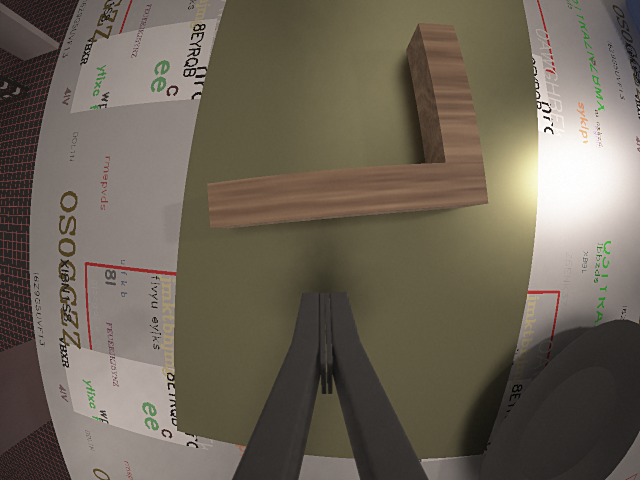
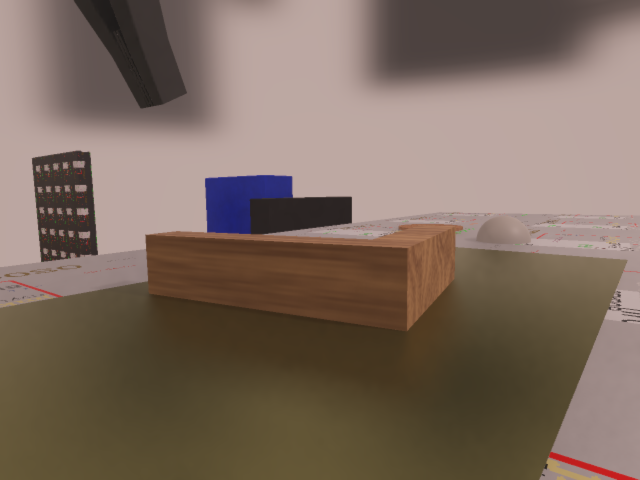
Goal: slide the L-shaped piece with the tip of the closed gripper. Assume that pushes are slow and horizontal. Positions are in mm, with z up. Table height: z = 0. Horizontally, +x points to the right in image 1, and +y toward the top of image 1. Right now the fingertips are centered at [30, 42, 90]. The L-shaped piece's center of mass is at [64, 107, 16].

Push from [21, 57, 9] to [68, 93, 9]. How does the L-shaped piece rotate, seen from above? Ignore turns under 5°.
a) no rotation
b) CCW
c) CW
a
